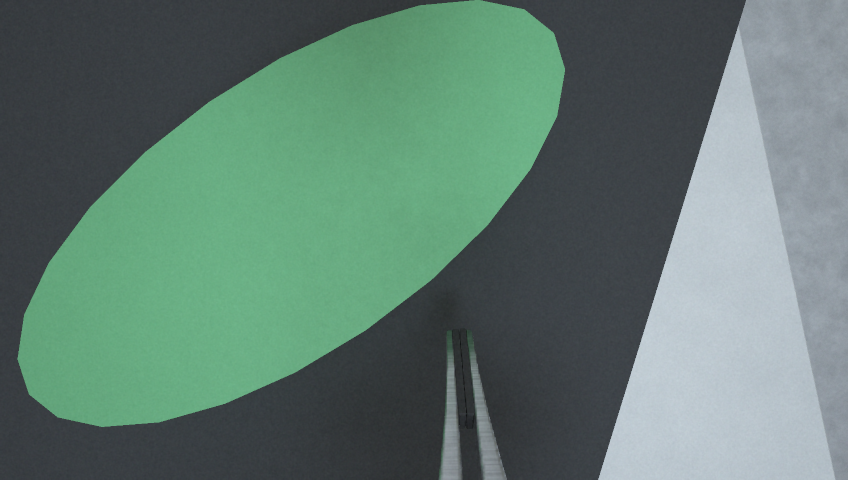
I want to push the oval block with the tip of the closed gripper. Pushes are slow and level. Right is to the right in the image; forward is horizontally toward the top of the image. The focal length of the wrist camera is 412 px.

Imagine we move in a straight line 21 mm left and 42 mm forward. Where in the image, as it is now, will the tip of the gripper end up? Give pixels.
(398, 217)

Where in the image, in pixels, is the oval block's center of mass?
(306, 218)

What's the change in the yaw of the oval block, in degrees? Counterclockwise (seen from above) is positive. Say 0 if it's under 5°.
14

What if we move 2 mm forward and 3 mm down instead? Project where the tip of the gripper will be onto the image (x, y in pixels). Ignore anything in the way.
(458, 328)

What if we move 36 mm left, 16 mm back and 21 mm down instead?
(365, 361)
